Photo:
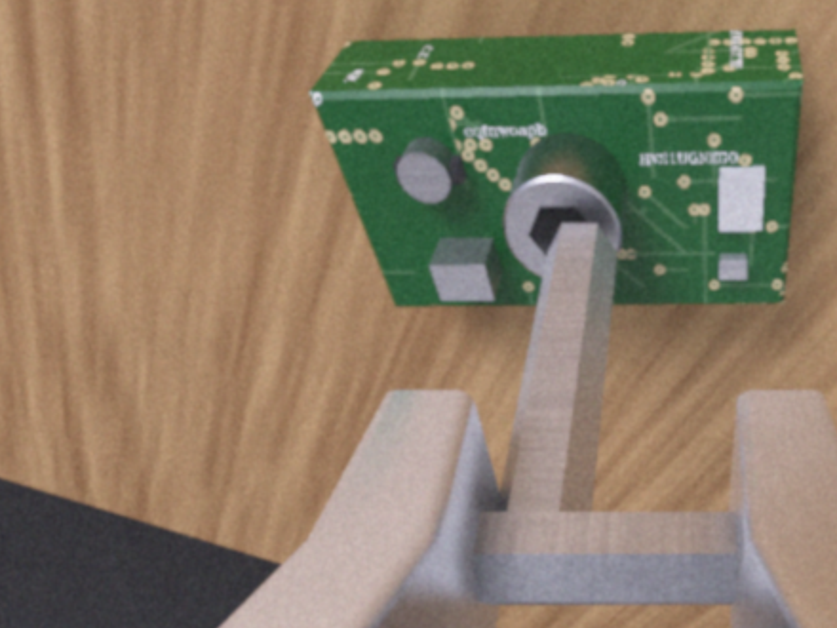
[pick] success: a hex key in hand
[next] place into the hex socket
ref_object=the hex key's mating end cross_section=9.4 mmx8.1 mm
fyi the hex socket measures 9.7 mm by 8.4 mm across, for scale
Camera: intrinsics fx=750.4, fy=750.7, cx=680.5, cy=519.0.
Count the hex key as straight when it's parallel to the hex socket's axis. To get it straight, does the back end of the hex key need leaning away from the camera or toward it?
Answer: Away from the camera

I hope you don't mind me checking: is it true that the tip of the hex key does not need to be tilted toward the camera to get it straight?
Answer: No

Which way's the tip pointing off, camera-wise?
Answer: Away from the camera.

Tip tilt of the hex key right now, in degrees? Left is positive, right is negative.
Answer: +2°

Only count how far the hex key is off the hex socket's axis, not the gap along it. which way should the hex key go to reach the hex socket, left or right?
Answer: left

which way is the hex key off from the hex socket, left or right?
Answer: right

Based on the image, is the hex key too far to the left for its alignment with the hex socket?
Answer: No
